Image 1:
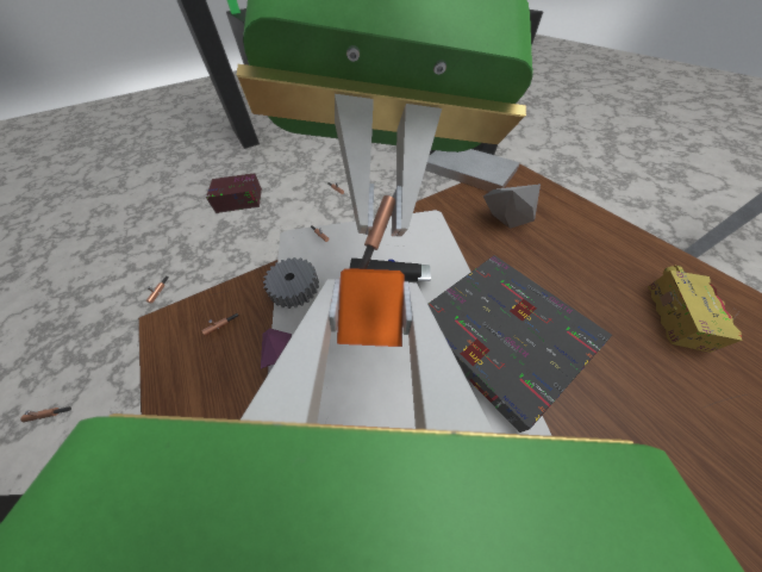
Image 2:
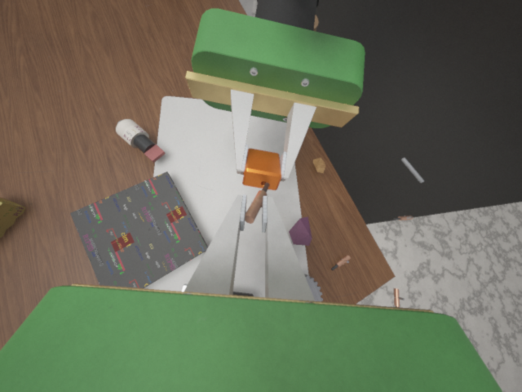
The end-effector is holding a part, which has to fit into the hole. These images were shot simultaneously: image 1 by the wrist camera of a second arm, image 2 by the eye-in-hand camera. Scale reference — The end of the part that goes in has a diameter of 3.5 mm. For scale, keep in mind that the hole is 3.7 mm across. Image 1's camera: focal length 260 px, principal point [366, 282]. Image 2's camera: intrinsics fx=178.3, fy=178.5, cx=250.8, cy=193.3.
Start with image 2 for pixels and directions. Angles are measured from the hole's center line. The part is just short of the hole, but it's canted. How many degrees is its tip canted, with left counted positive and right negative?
-19°
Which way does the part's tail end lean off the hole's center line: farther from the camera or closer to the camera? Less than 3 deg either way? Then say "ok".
ok
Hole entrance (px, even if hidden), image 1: [368, 272]
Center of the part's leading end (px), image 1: [361, 269]
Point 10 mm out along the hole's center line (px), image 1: [369, 249]
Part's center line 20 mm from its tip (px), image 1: [378, 227]
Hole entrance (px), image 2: [263, 183]
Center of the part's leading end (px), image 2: [267, 184]
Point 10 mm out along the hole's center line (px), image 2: [263, 193]
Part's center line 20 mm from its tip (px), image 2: [257, 203]
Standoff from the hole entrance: 0.9 mm
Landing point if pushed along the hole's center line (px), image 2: [267, 183]
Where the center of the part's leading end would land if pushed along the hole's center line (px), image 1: [361, 271]
